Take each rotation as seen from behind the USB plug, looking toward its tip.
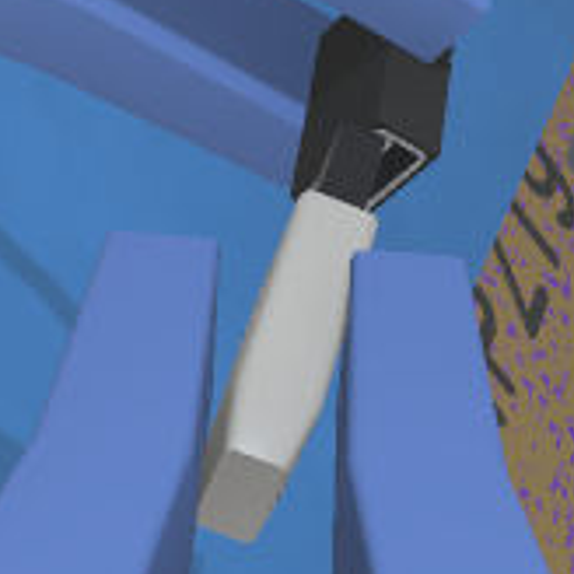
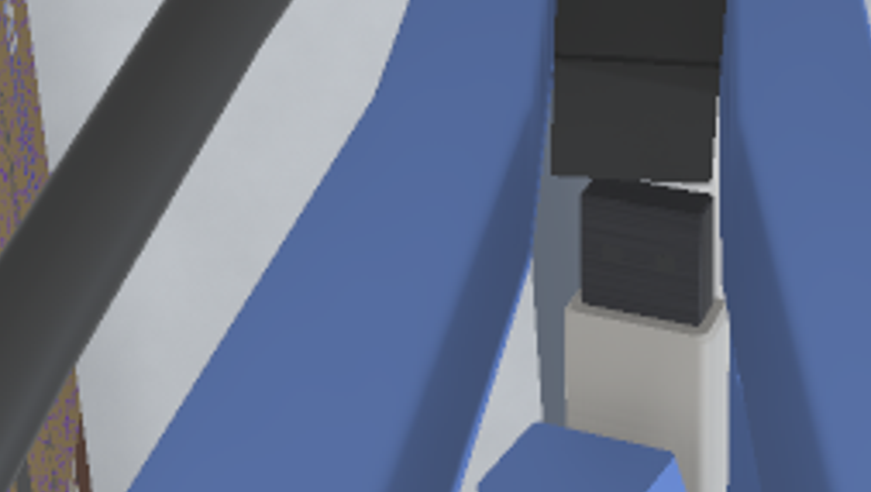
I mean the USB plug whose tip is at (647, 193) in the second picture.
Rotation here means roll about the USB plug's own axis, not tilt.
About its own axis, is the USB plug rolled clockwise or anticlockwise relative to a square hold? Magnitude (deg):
Clockwise, 14°

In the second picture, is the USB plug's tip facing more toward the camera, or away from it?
Toward

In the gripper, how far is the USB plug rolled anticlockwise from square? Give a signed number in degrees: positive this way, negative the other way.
-14
